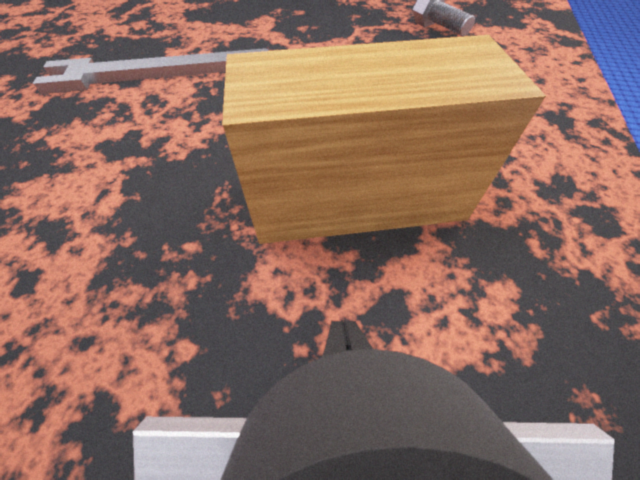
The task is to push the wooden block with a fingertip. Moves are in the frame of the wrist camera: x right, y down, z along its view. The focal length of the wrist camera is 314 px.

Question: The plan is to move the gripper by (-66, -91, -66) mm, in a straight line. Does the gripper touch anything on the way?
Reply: No

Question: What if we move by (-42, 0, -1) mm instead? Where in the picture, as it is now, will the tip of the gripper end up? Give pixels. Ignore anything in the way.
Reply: (262, 329)
